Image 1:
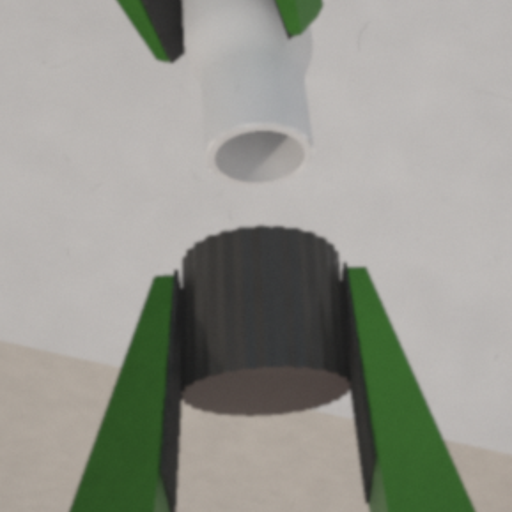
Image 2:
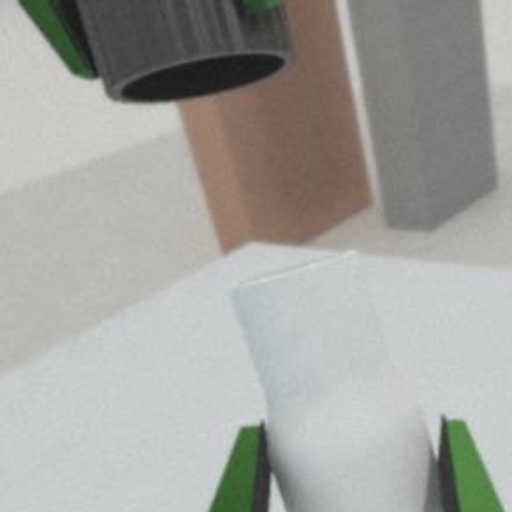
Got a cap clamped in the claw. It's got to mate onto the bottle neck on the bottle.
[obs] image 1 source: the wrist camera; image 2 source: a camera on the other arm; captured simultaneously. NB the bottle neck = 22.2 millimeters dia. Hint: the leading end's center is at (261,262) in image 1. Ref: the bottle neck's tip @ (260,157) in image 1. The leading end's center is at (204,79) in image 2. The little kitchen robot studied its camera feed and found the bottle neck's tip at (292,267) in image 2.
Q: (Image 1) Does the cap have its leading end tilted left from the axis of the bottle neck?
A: no

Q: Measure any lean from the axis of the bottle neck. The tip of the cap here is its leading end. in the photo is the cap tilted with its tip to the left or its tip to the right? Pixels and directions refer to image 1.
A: right

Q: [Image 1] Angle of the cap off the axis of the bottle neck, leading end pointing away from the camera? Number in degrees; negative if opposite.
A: -1

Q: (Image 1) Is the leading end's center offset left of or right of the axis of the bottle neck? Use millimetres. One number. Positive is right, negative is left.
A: -1.5

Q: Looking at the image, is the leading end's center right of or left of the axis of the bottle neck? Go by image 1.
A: left

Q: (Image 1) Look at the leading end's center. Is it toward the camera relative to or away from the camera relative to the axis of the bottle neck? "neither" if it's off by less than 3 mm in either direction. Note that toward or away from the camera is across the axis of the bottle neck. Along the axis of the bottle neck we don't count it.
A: toward

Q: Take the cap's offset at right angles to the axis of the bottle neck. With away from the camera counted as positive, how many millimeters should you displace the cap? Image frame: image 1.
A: 9.5 mm
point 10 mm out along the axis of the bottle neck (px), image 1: (264,199)
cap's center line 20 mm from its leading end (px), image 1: (266,372)
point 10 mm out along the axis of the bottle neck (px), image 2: (273,207)
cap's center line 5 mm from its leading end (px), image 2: (193,41)
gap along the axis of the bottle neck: 28.9 mm
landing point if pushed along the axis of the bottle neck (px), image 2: (269,276)
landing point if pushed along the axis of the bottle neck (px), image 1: (249,130)

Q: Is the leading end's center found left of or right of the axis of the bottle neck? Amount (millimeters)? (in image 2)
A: left, 4.0 mm
